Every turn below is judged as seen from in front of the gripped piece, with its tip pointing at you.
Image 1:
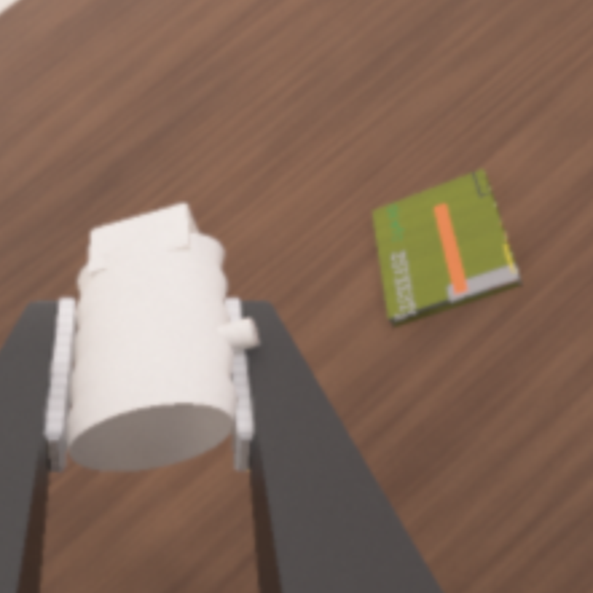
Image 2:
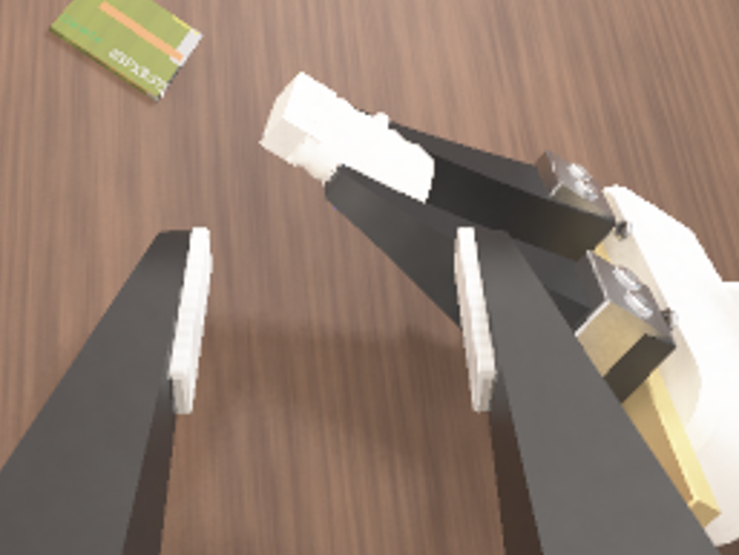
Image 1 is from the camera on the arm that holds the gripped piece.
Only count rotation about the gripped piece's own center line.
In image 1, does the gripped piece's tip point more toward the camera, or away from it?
away
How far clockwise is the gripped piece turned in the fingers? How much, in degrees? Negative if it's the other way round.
20
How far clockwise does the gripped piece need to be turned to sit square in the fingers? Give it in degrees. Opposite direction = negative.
-20
